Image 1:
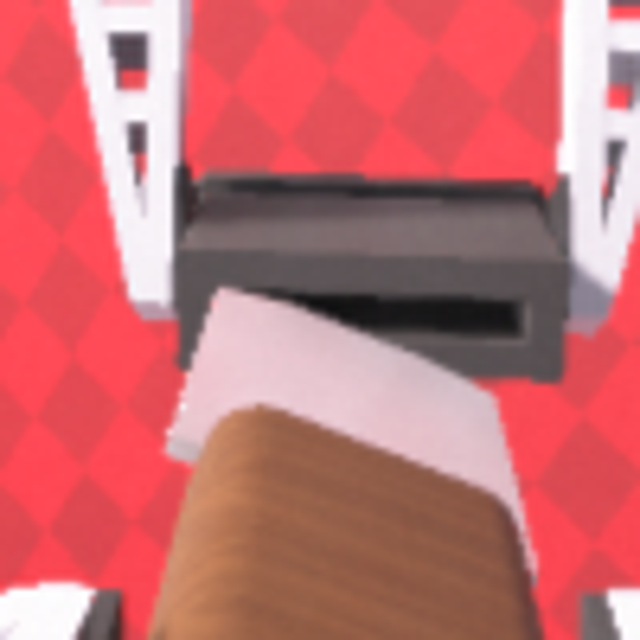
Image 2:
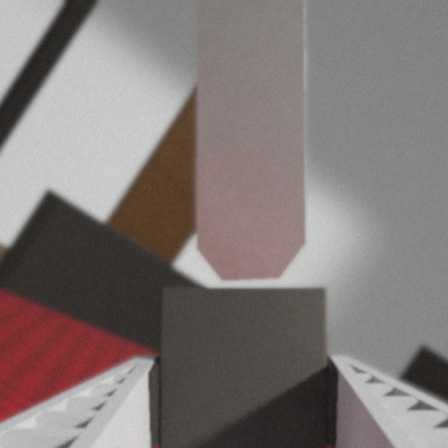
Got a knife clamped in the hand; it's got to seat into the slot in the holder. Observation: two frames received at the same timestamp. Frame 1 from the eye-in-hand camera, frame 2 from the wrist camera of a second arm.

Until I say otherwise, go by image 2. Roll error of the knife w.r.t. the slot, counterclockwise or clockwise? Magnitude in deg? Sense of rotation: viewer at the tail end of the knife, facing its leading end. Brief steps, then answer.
Across its leading end, its midline runs from [221, 281] to [279, 278]
Matched to the slot, that would run from [219, 279] to [280, 279]
So it's rolled about 20° clockwise
Final answer: clockwise, 20°
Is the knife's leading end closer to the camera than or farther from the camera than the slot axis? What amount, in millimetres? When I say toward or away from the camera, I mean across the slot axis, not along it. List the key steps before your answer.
Leading end at [250, 279], slot at [243, 290]
Gap along the axis ≈ 2.7 mm
Pushed straight in, it lands at [250, 291]
Its miss has a component of 0.7 px farther from the camera
Scale that way ≈ 0.5 px/mm
Offset = 0.7 / 0.5 = 1.4 mm
Final answer: farther, 1.4 mm
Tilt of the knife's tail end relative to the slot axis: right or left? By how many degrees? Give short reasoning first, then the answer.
Leading end at [250, 279]
50 mm back along its center line: [249, 71]
If it were straight, that would be at [249, 71]
The difference has a component of 0.0 px right
At about 4.2 px/mm, that's 0.0 / 4.2 = 0.0 mm
Its tail end leans asin(0.0 / 50) = 0° that way
Final answer: 0°
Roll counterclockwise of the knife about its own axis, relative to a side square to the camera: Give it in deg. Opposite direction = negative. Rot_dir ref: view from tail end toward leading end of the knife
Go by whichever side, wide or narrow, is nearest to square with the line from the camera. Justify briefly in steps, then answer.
Across its leading end, its midline runs from [221, 281] to [279, 278]
Square to the camera, that would run from [219, 279] to [280, 279]
So it's rolled about 19° clockwise
Final answer: -19
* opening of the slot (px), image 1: [371, 315]
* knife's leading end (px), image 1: [353, 335]
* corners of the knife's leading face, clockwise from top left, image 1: [285, 303], [425, 359], [422, 366], [282, 311]
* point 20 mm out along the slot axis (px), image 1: [372, 351]
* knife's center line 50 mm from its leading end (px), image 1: [353, 442]
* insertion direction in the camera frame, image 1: [0.00, -0.20, 0.98]
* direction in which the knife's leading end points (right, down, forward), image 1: [0.00, -0.20, 0.98]
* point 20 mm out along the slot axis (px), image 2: [243, 204]
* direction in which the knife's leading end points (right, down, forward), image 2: [0.00, 1.00, -0.06]
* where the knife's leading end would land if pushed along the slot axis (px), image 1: [353, 330]
